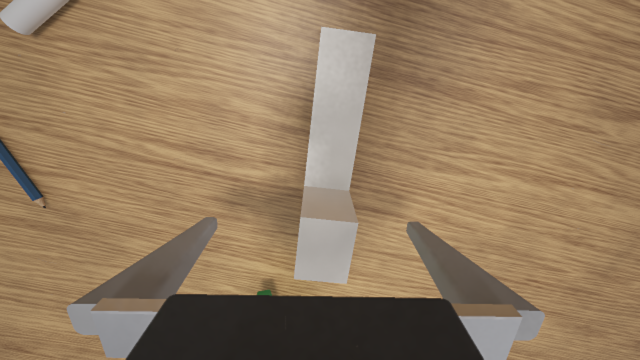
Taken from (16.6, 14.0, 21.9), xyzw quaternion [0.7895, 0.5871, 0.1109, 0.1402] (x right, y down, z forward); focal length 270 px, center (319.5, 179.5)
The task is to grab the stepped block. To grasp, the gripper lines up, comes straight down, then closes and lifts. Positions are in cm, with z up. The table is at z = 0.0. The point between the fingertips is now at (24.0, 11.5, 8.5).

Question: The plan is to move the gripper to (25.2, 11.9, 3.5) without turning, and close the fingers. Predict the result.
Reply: It's held firmly, and lifts cleanly.

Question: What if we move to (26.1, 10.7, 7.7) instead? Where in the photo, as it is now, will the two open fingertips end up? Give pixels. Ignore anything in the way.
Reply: (224, 249) and (396, 252)

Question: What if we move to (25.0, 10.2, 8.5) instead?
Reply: (204, 243) and (388, 247)

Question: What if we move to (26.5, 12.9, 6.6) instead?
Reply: (263, 235) and (425, 239)

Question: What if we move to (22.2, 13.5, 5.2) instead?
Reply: (252, 166) and (415, 170)

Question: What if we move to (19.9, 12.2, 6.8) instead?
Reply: (210, 144) and (397, 149)

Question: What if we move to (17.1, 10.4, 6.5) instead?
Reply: (160, 104) and (354, 110)

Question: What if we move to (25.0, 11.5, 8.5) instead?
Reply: (225, 238) and (410, 242)

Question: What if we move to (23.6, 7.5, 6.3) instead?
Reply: (169, 216) and (334, 219)
